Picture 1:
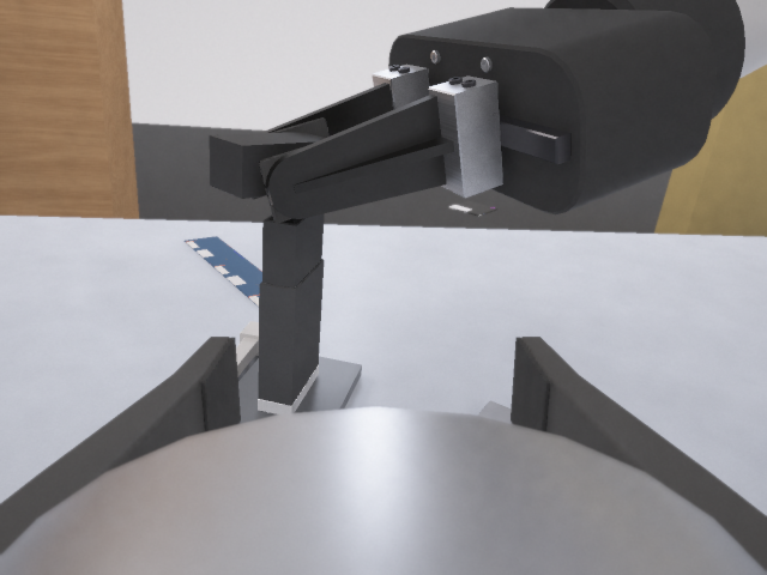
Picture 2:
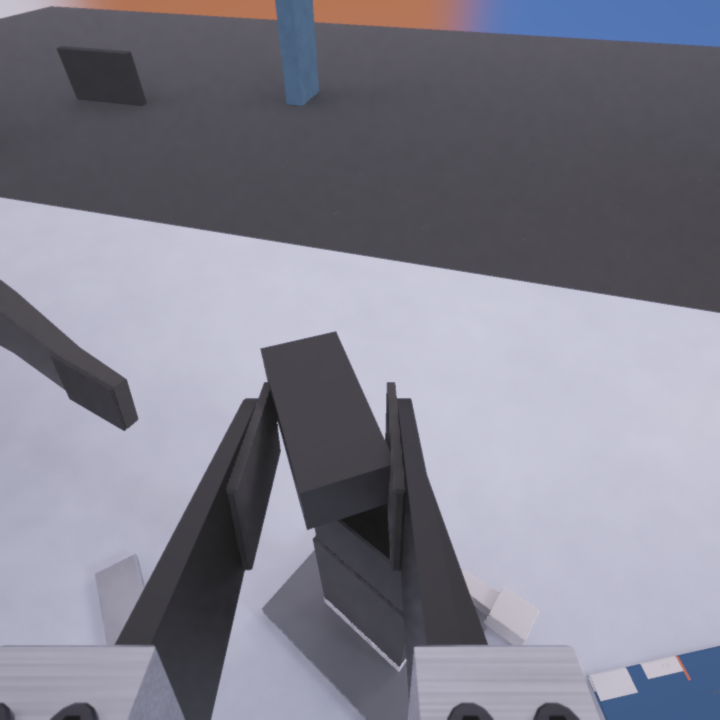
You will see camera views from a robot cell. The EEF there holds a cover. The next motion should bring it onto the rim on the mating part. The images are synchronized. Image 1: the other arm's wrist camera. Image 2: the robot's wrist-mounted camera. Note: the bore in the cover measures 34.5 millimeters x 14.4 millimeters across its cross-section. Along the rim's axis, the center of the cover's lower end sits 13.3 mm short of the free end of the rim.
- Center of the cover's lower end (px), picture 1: (273, 186)
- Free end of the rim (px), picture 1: (295, 211)
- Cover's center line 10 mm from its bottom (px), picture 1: (274, 158)
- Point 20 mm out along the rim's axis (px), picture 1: (297, 159)
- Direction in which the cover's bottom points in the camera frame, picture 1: [-0.10, 0.92, 0.38]
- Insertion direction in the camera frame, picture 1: [-0.09, 0.91, 0.40]
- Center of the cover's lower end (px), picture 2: (324, 442)
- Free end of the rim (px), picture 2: (376, 518)
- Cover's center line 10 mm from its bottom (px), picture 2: (322, 418)
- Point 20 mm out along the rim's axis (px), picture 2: (377, 475)
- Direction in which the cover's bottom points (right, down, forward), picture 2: [-0.02, 0.68, 0.73]
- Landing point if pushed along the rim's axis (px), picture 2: (328, 471)
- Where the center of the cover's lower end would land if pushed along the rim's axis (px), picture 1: (273, 223)
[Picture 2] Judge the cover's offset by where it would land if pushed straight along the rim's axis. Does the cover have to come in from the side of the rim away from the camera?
Yes
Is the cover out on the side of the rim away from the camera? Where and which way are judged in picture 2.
Yes
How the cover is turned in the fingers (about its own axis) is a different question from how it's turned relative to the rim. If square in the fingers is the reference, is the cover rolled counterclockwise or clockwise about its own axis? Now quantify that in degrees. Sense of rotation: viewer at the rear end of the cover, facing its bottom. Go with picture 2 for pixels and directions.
Counterclockwise, 20 degrees
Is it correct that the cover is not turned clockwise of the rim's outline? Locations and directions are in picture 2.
No
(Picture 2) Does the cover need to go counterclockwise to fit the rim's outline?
Yes
